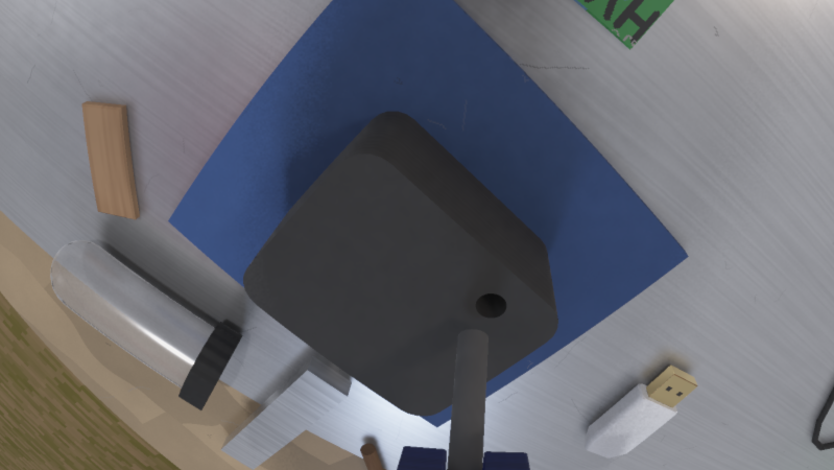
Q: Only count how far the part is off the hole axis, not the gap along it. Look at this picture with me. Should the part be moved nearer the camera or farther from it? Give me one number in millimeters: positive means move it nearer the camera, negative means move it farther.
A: +4.6 mm
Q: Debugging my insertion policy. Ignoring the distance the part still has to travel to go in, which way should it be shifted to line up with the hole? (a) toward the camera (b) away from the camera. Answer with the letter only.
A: a
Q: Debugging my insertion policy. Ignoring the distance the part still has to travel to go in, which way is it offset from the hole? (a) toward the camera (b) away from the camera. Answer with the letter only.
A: b
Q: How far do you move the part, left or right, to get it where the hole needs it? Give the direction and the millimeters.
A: 3.4 mm right
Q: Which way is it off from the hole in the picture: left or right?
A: Left
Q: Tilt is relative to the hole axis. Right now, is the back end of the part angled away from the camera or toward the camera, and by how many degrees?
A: Away from the camera, 18 degrees
